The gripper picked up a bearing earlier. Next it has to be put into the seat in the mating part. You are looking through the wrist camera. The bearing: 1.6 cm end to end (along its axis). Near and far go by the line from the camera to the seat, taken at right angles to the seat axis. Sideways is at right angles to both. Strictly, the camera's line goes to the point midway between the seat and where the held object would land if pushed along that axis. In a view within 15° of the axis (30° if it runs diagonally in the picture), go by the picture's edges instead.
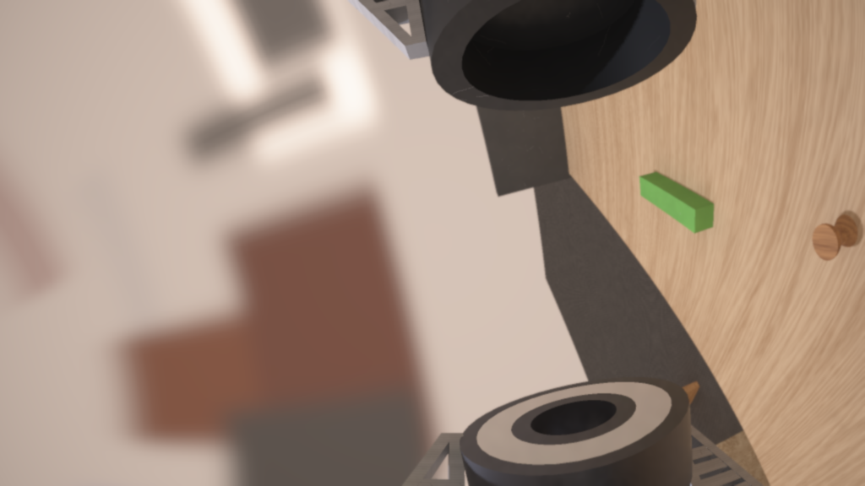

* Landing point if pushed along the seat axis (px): (515, 62)
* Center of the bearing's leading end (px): (573, 416)
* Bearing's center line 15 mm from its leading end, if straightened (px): (575, 479)
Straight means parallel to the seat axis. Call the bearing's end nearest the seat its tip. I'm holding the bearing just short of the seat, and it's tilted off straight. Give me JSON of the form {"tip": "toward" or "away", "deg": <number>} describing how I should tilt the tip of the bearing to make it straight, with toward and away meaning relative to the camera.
{"tip": "toward", "deg": 2.1}
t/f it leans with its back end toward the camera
true
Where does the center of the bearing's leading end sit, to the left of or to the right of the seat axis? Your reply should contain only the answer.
Left
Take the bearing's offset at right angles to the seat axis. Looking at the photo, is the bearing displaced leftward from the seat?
Yes
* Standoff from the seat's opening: 71.2 mm
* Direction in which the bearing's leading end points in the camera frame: [-0.20, -0.97, 0.15]
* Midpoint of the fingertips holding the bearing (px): (567, 434)
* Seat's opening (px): (569, 54)
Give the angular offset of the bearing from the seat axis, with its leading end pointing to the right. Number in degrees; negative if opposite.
-5.0
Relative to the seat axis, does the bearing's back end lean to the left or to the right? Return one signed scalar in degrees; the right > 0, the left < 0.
5.0
